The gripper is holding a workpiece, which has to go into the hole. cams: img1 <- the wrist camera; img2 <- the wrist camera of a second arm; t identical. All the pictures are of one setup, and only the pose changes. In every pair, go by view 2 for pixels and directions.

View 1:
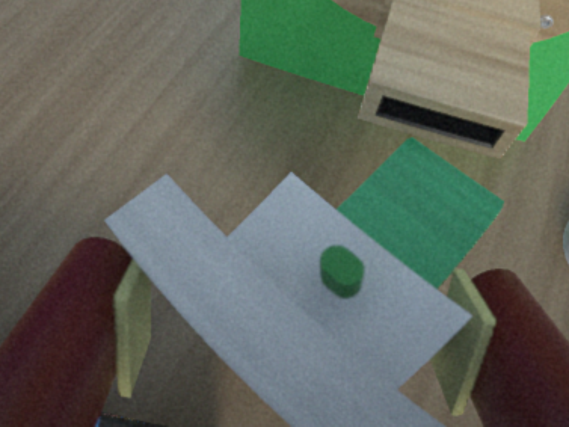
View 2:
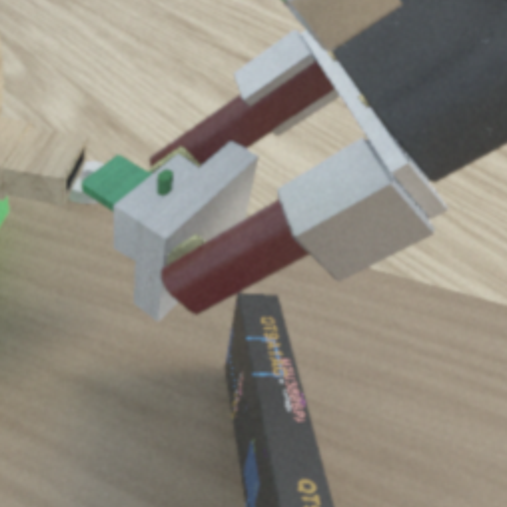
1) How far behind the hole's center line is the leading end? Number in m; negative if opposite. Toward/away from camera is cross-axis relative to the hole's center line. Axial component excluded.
0.0070

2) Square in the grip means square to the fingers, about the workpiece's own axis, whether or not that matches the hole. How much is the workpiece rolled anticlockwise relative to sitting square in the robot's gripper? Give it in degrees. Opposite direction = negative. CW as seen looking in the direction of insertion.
12

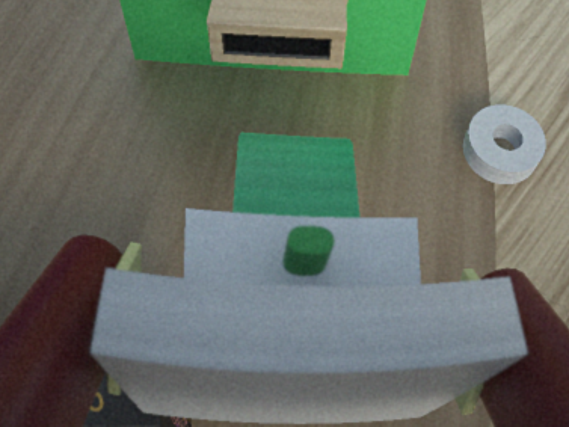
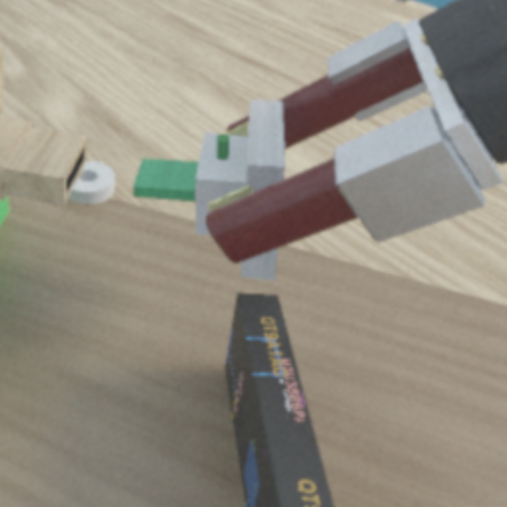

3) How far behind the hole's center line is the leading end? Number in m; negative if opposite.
0.0068

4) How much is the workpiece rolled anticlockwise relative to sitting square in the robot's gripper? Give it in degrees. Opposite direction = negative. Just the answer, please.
0
